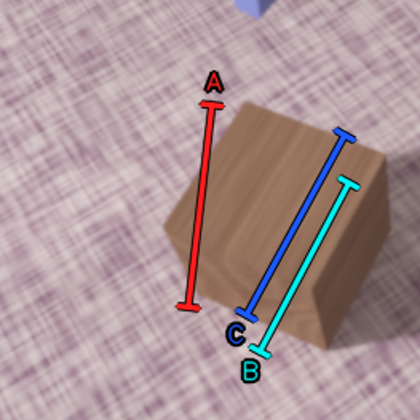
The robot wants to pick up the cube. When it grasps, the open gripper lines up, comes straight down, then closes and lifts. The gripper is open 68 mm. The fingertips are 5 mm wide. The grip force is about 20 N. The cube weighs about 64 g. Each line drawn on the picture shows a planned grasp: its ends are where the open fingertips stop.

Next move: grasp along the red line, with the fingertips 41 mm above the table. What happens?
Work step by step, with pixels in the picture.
Open fingertips: [212, 105] and [188, 307]
Way in: clear.
The fingers overlap it by 6 mm from their tips.
They meet a corner or a slope.
That's too steep for friction to hold.
Answer: It slips out as the fingers close.
